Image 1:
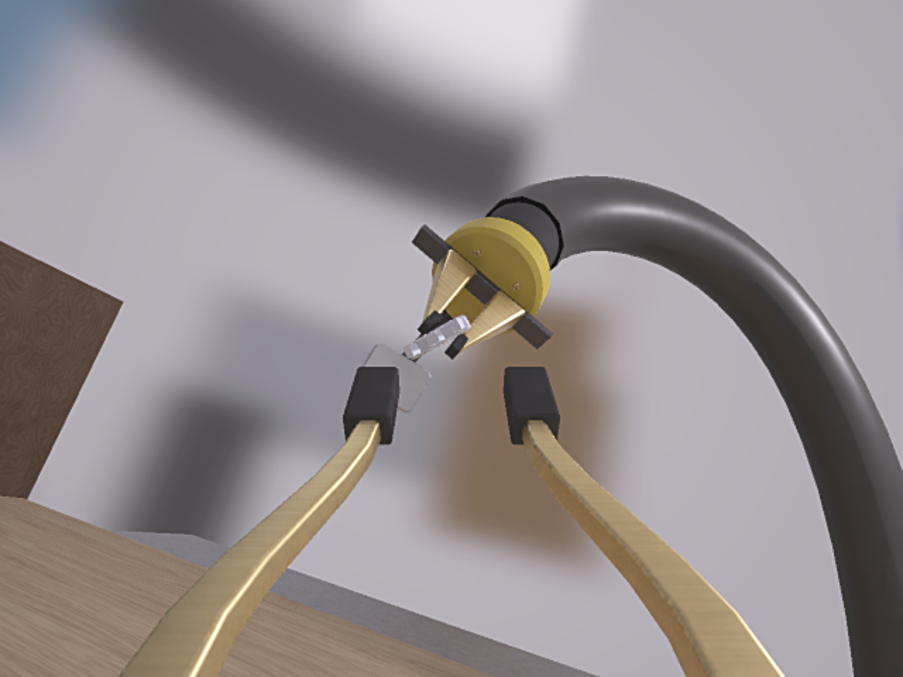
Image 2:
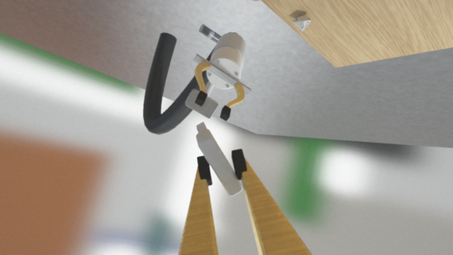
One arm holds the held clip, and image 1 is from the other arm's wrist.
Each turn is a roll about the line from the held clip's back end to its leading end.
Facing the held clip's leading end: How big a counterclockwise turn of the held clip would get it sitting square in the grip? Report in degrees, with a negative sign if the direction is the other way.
+21
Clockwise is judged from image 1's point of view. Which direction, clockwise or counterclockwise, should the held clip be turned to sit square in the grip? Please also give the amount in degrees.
21° counterclockwise
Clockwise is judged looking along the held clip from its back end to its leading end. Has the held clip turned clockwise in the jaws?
No
